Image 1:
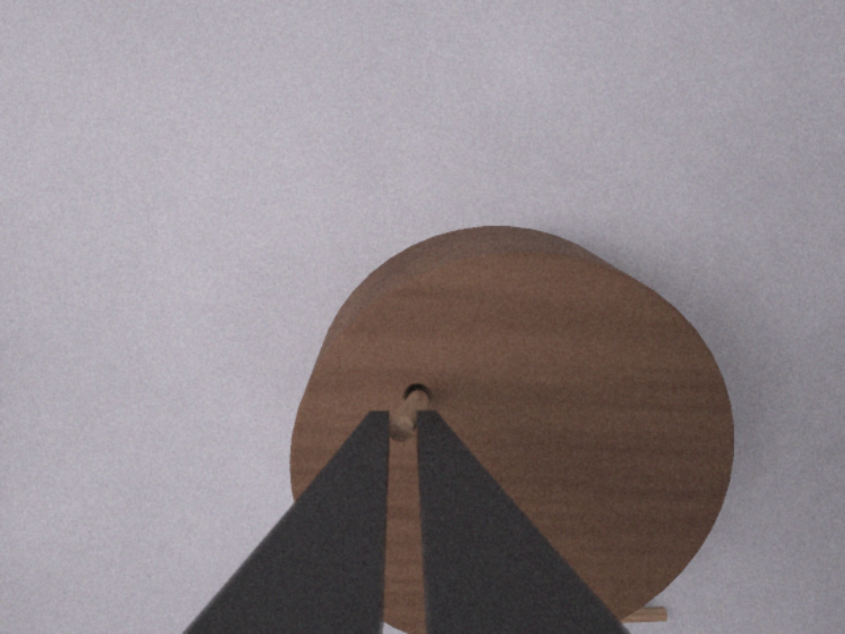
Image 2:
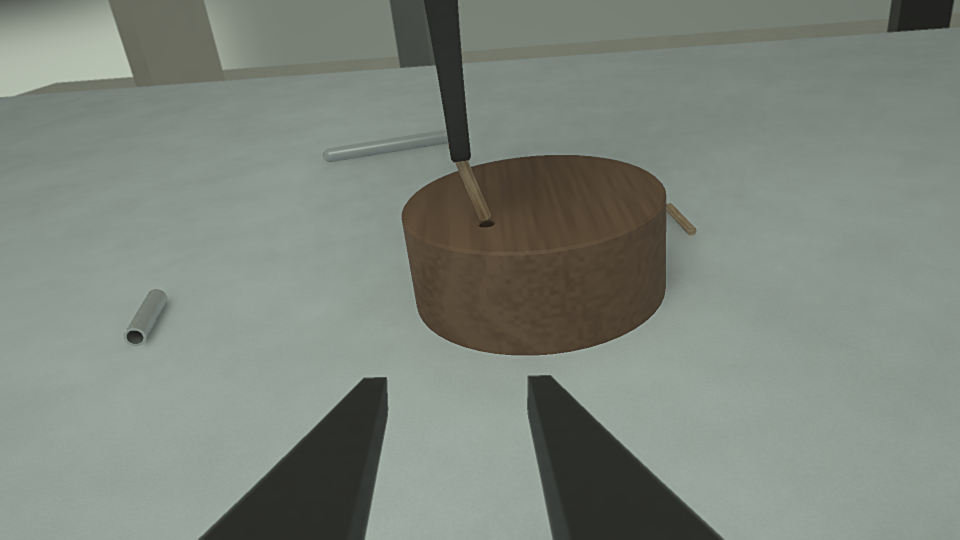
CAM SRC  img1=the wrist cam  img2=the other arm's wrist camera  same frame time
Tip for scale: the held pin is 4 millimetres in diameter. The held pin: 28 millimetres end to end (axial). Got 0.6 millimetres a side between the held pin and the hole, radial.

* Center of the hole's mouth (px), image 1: (417, 396)
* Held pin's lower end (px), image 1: (418, 400)
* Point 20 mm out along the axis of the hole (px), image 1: (420, 443)
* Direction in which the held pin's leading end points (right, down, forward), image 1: [0.09, -0.02, 1.00]
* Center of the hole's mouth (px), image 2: (486, 223)
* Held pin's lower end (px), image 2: (485, 217)
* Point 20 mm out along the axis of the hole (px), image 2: (479, 166)
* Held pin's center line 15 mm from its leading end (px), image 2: (469, 179)
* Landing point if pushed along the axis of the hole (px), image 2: (486, 223)
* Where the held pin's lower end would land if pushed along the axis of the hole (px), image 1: (417, 395)

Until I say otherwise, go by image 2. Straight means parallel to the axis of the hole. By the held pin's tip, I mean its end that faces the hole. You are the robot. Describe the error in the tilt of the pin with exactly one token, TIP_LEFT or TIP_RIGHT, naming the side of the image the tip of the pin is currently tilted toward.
TIP_RIGHT

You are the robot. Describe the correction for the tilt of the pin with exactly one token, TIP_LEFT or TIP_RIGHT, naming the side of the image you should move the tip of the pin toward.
TIP_LEFT

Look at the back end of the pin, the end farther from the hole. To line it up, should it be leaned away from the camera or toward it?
Away

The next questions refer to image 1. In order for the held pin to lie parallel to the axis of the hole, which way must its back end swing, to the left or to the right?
Right
